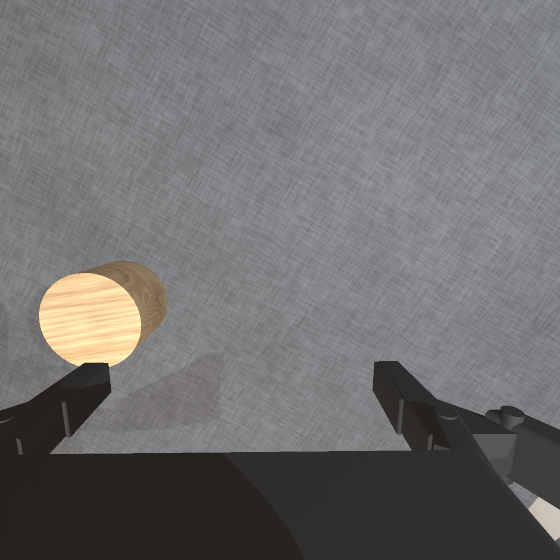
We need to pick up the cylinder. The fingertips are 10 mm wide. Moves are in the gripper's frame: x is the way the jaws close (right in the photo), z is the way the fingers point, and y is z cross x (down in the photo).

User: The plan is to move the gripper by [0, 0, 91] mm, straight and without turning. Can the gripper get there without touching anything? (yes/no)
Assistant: yes

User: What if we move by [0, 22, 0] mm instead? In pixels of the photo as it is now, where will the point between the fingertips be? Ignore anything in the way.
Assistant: [243, 435]

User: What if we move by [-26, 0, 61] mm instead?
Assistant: [203, 317]

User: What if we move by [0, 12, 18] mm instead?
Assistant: [247, 382]

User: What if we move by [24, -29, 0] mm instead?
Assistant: [318, 290]

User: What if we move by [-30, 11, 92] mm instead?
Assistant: [207, 318]

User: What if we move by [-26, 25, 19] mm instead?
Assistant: [183, 411]

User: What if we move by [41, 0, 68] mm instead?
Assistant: [332, 313]
